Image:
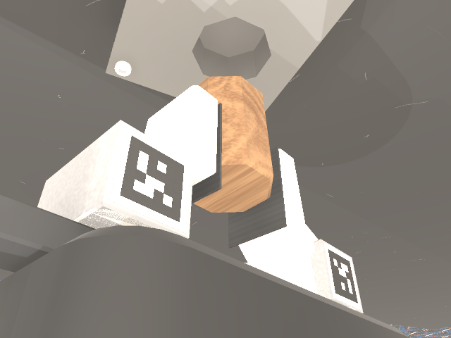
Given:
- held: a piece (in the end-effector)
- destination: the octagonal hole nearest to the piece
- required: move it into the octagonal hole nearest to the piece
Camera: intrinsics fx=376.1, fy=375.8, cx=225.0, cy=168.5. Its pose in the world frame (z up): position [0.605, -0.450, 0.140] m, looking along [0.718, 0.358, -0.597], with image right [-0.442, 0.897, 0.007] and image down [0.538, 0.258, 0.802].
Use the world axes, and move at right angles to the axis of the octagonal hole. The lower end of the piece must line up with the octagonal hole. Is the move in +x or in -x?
-x

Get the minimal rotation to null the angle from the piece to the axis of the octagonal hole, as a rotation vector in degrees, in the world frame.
[0, 2, 0]

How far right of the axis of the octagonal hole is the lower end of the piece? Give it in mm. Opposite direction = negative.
-3

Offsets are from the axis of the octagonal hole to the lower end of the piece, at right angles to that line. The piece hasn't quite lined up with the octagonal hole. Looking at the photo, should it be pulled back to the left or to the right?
It should be pulled back to the right.

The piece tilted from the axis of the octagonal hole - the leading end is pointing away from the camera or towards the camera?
Away

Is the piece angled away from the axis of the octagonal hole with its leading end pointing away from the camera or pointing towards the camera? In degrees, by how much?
Away, 1.8°

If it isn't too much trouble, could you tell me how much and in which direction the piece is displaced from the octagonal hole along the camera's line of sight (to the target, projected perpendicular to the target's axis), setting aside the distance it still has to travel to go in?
2 mm away from the camera
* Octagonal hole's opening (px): (231, 53)
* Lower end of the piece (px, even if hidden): (224, 104)
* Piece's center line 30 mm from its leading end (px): (227, 177)
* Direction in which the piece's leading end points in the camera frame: [-0.03, -0.78, 0.62]

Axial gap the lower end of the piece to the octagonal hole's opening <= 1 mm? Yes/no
No
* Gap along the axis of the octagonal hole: 25 mm
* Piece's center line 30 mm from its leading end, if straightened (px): (225, 179)
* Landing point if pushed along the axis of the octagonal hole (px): (224, 57)
